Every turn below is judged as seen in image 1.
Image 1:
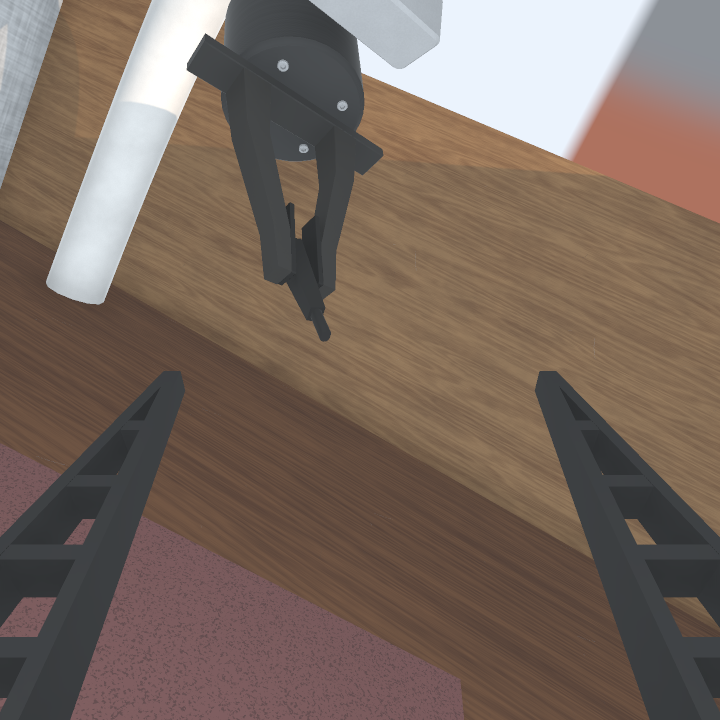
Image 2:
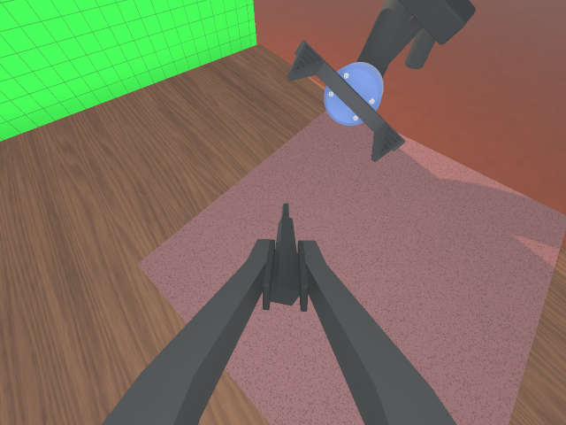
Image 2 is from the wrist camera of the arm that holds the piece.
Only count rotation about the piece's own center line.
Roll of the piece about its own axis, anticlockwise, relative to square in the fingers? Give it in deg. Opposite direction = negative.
19
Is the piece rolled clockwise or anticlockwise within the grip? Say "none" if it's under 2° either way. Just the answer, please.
anticlockwise
